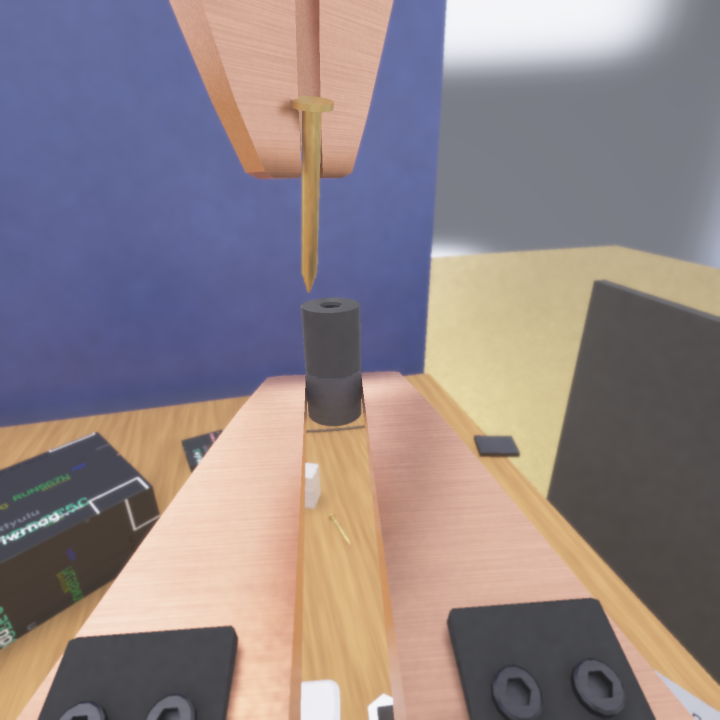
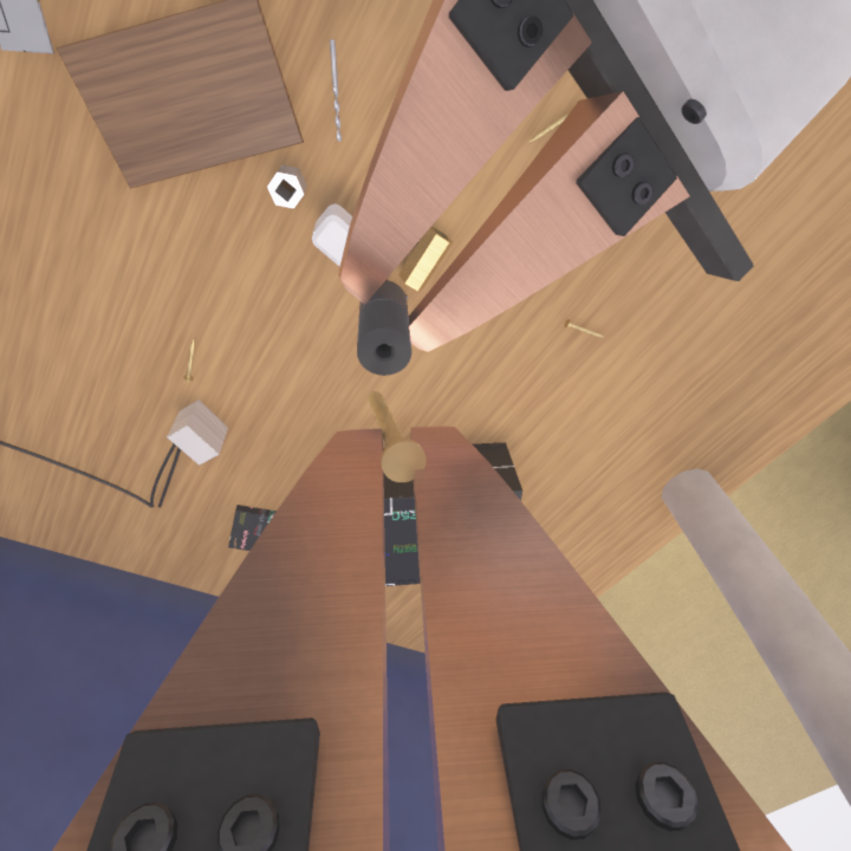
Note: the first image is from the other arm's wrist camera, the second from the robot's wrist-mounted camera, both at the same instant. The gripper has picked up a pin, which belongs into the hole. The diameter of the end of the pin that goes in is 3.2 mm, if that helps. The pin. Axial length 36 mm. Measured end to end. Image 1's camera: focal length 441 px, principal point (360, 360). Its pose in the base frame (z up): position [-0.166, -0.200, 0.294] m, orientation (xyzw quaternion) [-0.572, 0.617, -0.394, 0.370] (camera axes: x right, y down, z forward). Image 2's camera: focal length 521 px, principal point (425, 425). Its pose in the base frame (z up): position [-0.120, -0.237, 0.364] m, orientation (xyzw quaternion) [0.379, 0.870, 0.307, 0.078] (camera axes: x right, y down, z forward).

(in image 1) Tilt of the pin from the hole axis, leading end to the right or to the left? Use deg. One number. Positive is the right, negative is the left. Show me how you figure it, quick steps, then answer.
Leading end at (308, 292)
30 mm back along its center line: (311, 138)
If it were straight, that would be at (299, 133)
The difference has a component of 12.4 px to the right
At about 5.67 px/mm, that's 12.4 / 5.67 = 2.2 mm
Its tail end leans asin(2.2 / 30) = 4° that way, so its leading end points to the left
=> -4
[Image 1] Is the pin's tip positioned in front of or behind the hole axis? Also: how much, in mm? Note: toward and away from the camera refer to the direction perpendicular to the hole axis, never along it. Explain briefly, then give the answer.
Image 1: leading end at (308, 292), hole at (330, 304)
Image 2: leading end at (372, 392), hole at (384, 352)
Let g be the gap along the axis, d the offset away from image 1's camera, and s the offset to the right in image 1
s ≈ -4.3 mm
In image 1 it looks 2.8 mm out along the axis: 0.97 g + 0.26 d + 0.01 s = 2.8
In image 2 it looks -2.7 mm across the axis (right is positive): -0.66 d - 0.75 s = -2.7
Solving: g = 0.5 mm, d = 9.0 mm
=> behind, 9.0 mm
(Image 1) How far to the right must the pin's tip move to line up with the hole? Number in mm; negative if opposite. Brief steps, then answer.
Leading end at (308, 292), hole at (330, 304)
Gap along the axis ≈ 0.6 mm
Pushed straight in, it lands at (309, 294)
Its miss has a component of 21.1 px to the left
Scale that way ≈ 4.93 px/mm
Offset = 21.1 / 4.93 = 4.3 mm
=> 4.3
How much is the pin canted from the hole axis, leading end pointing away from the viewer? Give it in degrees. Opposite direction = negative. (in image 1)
18
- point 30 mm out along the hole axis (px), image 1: (323, 131)
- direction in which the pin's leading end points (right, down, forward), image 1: [-0.09, 0.76, 0.64]
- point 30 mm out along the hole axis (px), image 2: (386, 447)
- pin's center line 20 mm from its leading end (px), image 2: (387, 425)
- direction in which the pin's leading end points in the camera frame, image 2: [-0.23, -0.37, 0.90]
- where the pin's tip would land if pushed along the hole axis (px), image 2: (372, 390)
